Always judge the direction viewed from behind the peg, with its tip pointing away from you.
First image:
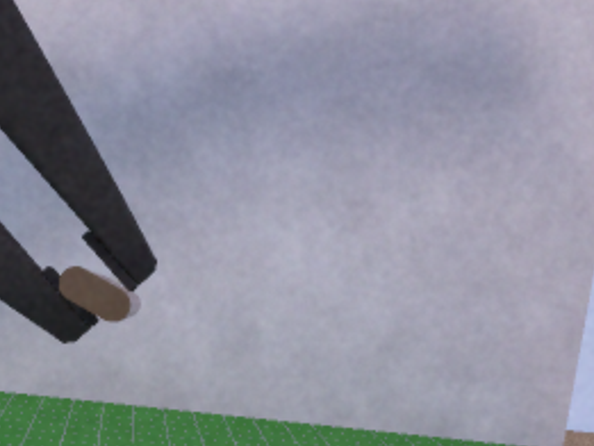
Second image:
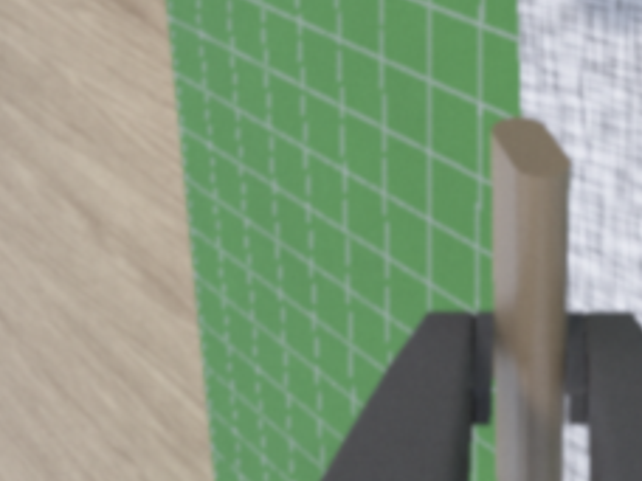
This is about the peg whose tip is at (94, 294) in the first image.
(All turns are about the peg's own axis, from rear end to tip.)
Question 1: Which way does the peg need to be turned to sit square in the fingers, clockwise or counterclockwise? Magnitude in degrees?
counterclockwise, 19 deg
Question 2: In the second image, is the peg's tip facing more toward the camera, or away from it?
toward
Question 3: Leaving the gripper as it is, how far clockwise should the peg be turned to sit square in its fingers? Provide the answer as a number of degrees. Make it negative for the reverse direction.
-19
